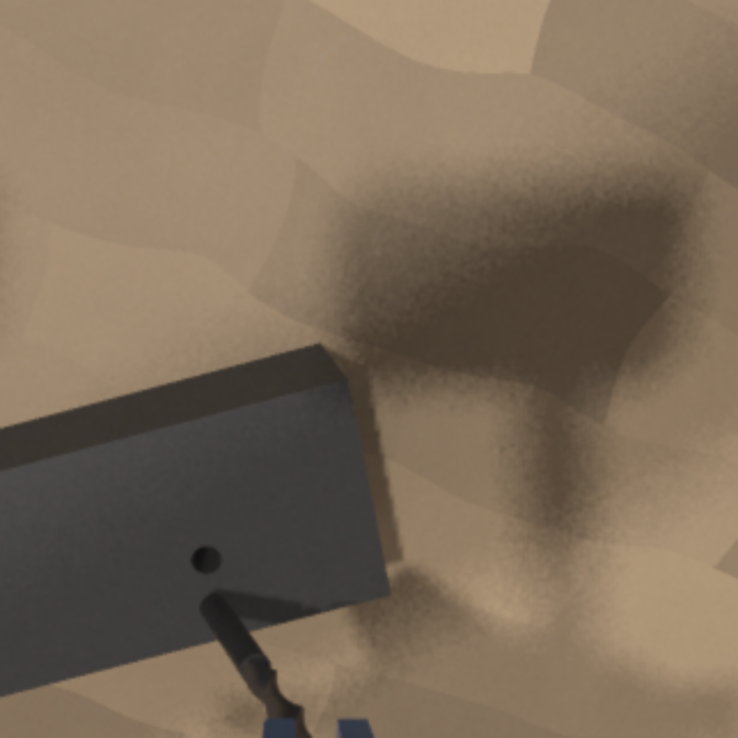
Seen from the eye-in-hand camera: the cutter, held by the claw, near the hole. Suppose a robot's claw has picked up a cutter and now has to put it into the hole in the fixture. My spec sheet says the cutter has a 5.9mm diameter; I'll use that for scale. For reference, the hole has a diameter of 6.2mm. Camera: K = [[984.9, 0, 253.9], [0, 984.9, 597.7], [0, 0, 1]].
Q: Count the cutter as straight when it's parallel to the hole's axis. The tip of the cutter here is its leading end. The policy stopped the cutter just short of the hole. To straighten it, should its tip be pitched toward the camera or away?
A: Its tip should be pitched toward the camera.
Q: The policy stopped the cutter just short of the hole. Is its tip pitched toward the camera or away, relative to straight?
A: Its tip is pitched away from the camera.
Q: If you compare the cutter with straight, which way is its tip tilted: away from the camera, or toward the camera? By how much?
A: Away from the camera, 5 degrees
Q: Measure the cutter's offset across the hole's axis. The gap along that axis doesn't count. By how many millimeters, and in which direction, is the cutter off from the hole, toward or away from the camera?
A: 9 mm away from the camera
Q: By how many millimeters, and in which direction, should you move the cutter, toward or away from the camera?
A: 9 mm toward the camera
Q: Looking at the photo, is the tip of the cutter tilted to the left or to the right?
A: To the left.
